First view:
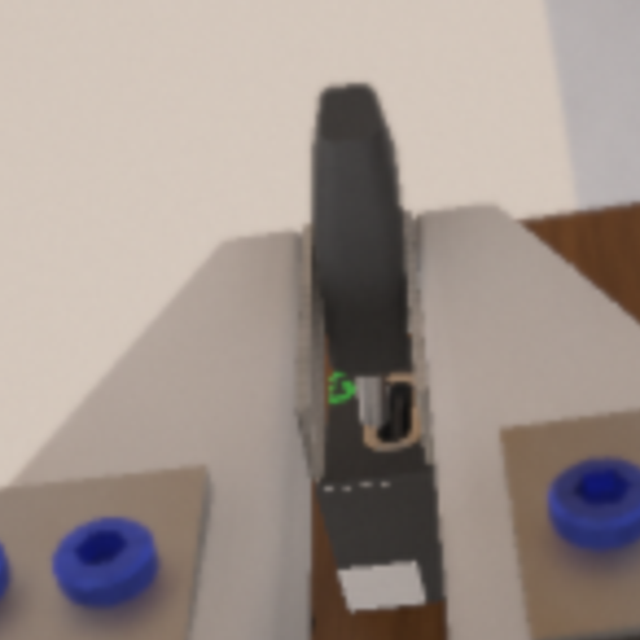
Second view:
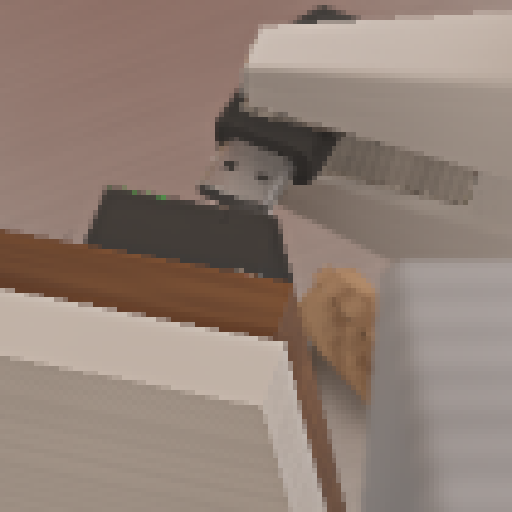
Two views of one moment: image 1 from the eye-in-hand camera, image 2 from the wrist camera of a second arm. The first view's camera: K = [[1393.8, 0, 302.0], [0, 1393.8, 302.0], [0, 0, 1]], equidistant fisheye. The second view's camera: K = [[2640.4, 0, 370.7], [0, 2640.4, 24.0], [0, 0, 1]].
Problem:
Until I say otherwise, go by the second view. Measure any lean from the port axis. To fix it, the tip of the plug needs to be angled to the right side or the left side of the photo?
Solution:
It needs to be angled to the right side.
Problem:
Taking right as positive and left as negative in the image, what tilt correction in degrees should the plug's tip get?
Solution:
11°
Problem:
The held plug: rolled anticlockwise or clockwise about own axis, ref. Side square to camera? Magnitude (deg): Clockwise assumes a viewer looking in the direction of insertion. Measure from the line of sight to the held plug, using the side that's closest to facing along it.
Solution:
Hard to tell from this view: somewhere between 36° clockwise and 7° clockwise. I'd look again from closer, or from another side.
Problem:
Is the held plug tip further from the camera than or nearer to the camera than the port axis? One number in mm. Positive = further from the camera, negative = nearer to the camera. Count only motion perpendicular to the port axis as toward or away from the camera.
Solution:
-1.6
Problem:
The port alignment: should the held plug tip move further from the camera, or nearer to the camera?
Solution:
Further
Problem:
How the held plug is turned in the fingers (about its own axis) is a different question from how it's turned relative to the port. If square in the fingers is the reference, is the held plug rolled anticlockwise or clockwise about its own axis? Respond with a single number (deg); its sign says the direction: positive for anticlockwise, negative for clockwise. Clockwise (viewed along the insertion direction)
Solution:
0
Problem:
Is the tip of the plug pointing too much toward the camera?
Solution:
Yes
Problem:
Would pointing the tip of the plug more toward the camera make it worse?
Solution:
Yes
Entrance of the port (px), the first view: x=395, y=411
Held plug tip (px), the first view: x=374, y=393
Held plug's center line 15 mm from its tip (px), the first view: x=361, y=249
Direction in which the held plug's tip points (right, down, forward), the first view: [0.10, 0.76, 0.64]
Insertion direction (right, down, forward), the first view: [0.23, 0.84, 0.50]
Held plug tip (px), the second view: x=231, y=201
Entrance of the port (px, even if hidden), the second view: x=201, y=232
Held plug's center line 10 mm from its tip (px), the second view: x=275, y=134
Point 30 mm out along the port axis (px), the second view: x=285, y=3
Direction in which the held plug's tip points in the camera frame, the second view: [-0.42, 0.65, -0.63]
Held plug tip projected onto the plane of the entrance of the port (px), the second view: x=220, y=231
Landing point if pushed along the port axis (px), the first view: x=383, y=428
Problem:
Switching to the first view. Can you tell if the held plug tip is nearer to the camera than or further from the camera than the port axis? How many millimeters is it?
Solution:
2.0 mm nearer
